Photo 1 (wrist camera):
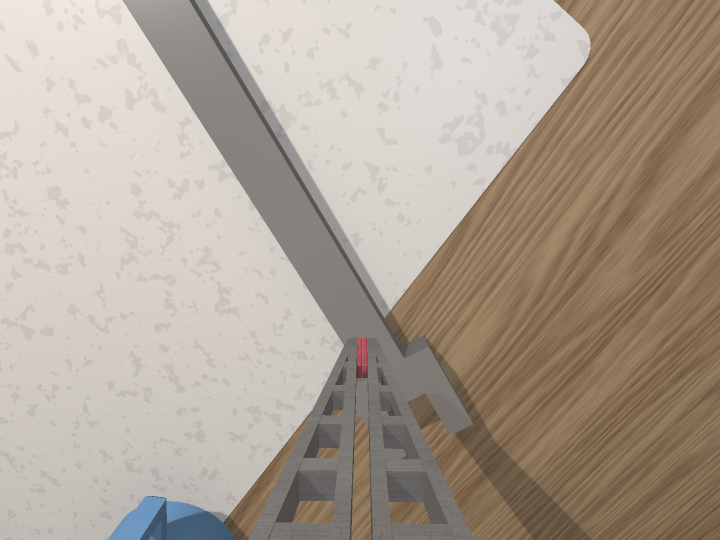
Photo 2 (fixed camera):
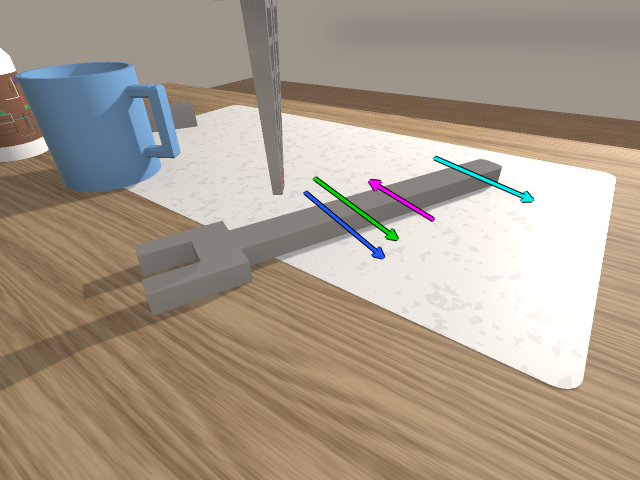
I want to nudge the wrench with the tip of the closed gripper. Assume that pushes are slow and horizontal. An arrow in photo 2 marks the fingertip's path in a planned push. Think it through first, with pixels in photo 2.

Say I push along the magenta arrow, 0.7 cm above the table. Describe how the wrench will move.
Center of mass: (338, 217)
Path: (432, 219) to (370, 181)
Looking along the push, its line passes 5.2 cm right of the center of mass.
Pushing on the right turns it counterclockwise.
Answer: It slides, and turns counterclockwise by about 20° (seen from above).
